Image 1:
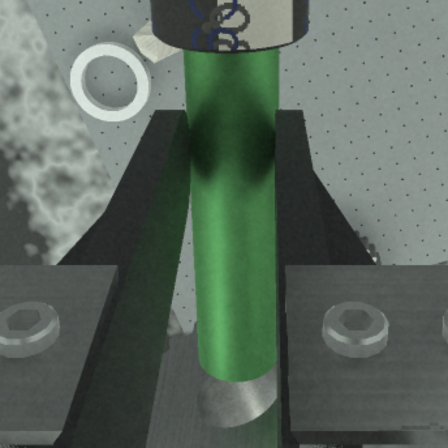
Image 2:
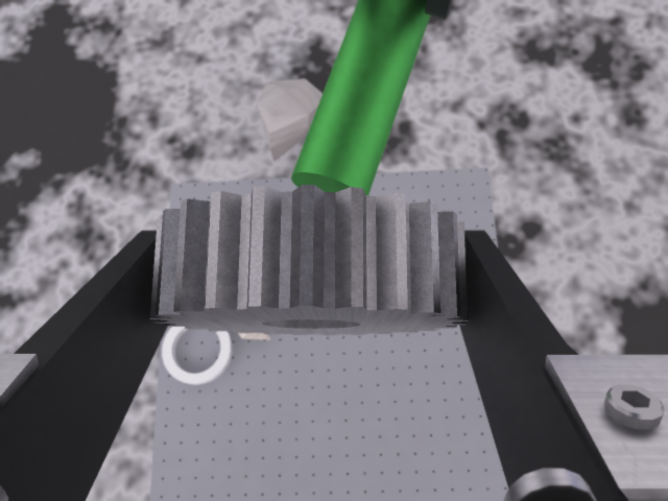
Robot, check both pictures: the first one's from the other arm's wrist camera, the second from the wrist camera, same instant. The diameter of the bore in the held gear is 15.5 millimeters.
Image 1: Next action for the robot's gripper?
Swing the held gear's rear end 19° left, pivoting on its leading end. Then guide it straight on.
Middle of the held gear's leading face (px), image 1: [239, 390]
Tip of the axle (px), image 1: [238, 354]
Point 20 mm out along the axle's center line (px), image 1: [240, 444]
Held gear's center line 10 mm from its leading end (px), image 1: [258, 431]
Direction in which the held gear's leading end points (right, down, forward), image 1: [-0.32, -0.86, -0.40]
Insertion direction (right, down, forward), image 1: [0.00, -0.92, -0.40]
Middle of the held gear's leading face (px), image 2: [312, 233]
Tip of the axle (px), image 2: [328, 191]
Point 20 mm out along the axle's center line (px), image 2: [287, 304]
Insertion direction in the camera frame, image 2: [0.32, -0.92, 0.21]
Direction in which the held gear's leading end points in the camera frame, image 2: [0.00, -0.98, 0.21]
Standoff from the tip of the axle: 7.8 mm
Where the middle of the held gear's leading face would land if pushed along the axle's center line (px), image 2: [328, 191]
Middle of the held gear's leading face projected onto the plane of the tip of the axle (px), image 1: [238, 354]
